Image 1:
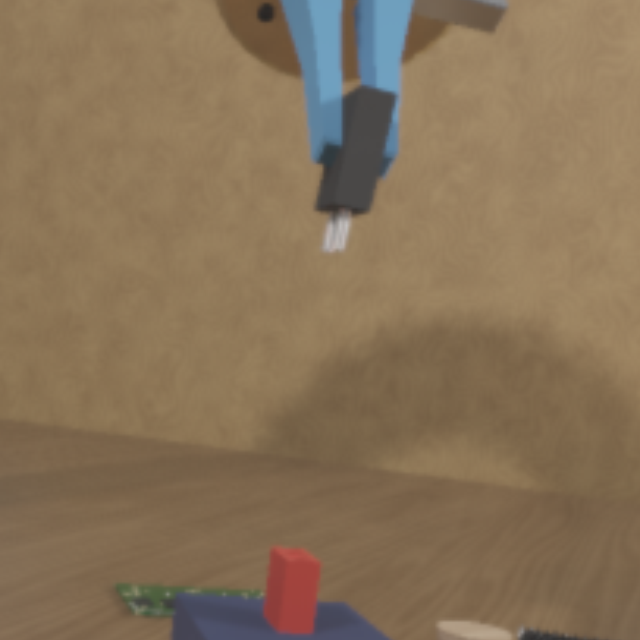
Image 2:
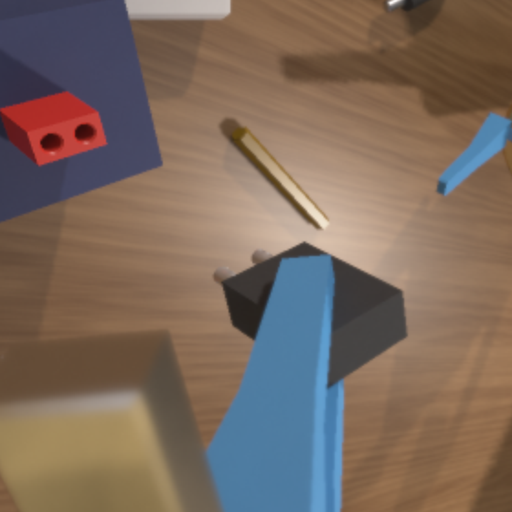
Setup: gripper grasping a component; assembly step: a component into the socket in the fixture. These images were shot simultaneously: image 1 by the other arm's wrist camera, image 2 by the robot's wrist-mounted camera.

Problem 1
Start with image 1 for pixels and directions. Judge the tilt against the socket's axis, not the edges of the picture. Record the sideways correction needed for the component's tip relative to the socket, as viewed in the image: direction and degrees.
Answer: Right, 6°

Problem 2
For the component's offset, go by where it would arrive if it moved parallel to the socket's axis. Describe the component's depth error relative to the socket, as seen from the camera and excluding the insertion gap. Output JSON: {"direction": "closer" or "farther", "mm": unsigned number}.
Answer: {"direction": "closer", "mm": 0.6}

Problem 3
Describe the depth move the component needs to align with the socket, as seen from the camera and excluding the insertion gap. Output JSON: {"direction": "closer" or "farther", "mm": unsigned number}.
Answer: {"direction": "farther", "mm": 0.6}
